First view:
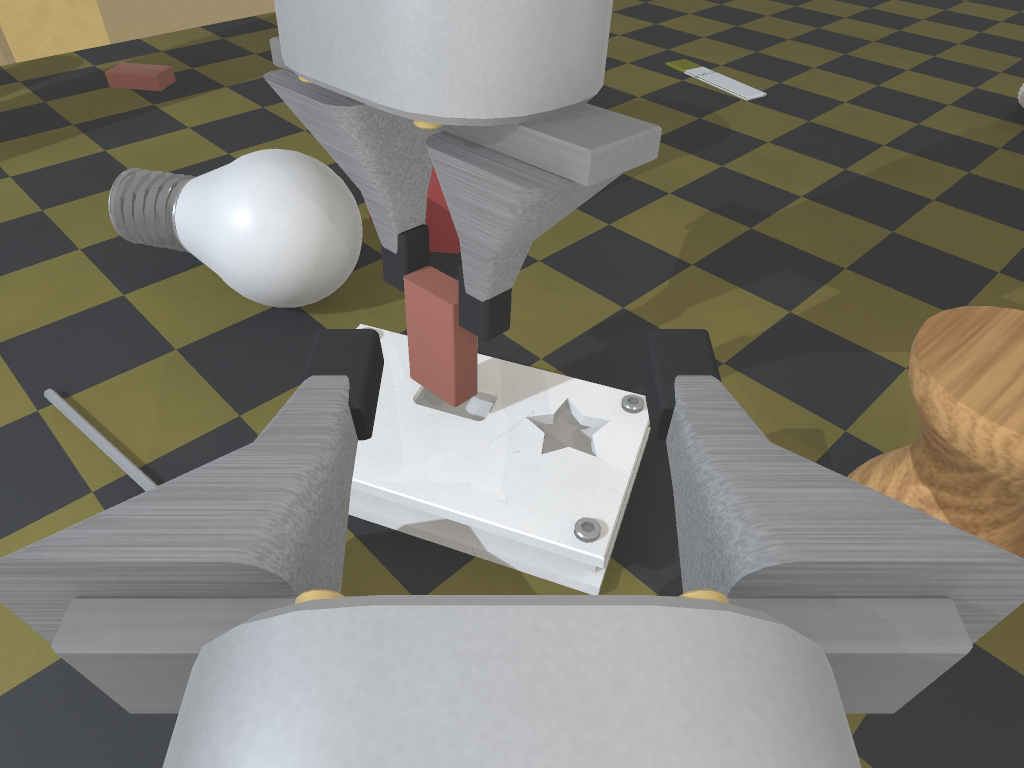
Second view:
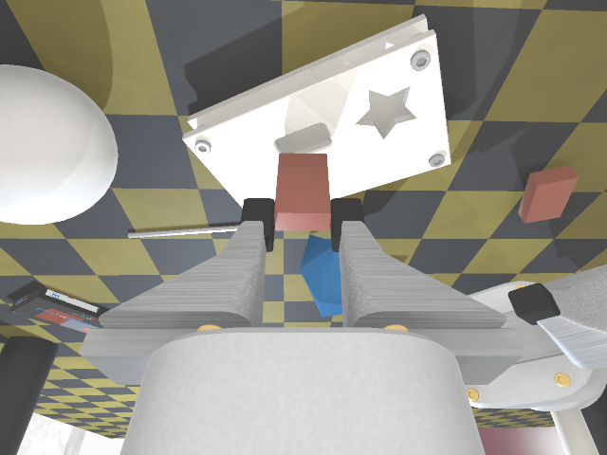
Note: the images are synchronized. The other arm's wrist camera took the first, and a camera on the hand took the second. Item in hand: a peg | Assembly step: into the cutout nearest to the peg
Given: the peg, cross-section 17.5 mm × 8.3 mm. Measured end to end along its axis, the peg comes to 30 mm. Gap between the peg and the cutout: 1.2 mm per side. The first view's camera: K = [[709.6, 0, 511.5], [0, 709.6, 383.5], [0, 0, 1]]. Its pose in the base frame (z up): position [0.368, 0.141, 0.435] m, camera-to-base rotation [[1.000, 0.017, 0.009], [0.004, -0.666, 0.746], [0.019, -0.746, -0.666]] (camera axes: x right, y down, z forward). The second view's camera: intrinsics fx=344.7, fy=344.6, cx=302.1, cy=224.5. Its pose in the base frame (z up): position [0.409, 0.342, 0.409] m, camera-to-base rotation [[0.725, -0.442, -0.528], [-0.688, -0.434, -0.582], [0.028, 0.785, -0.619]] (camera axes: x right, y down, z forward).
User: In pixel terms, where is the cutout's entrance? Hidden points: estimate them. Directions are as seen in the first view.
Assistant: (455, 397)
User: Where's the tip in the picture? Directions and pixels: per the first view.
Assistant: (443, 385)
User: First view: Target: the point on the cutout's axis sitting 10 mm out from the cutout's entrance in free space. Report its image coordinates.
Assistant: (454, 369)
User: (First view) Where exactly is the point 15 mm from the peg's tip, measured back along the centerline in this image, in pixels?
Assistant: (441, 337)
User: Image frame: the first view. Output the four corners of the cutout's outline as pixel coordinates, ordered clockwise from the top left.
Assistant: (430, 376), (497, 394), (482, 420), (413, 401)
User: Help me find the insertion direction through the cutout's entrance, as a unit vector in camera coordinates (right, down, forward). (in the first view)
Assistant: [-0.02, 0.75, 0.67]
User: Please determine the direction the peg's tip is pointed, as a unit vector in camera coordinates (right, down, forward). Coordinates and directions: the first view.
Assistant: [-0.03, 0.79, 0.62]
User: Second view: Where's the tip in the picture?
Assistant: (303, 162)
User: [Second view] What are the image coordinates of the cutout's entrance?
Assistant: (303, 143)
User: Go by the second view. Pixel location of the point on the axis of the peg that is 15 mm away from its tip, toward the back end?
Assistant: (302, 189)
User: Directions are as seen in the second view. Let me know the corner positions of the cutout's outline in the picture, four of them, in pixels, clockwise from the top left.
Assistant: (273, 141), (323, 122), (333, 144), (285, 161)
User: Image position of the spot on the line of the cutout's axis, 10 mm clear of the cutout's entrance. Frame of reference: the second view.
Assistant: (304, 160)
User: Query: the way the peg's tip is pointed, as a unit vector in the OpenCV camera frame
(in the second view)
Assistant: [0.01, -0.75, 0.66]
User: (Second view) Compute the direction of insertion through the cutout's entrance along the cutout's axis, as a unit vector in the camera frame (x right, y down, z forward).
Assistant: [-0.03, -0.78, 0.62]
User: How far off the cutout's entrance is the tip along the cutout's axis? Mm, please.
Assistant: 6.7 mm
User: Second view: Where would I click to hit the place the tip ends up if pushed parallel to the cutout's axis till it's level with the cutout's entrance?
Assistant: (302, 150)
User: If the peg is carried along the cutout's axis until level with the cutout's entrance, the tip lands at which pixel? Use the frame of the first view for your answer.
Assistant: (444, 403)
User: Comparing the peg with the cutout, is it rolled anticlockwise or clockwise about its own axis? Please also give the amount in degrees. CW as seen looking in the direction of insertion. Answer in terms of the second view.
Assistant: 23.4° clockwise
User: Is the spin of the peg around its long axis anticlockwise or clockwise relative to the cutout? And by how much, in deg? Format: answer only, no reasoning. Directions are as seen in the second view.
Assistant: 23.4° clockwise
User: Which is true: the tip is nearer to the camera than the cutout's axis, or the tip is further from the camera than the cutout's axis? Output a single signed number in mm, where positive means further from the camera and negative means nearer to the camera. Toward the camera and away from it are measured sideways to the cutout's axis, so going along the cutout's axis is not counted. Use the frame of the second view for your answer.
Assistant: 3.6
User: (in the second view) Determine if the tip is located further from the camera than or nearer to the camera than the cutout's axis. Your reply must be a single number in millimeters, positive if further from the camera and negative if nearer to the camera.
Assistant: 3.6
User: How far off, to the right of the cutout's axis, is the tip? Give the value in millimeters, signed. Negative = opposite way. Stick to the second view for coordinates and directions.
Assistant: -0.5
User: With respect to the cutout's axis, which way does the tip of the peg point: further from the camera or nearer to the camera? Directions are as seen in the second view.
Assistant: further
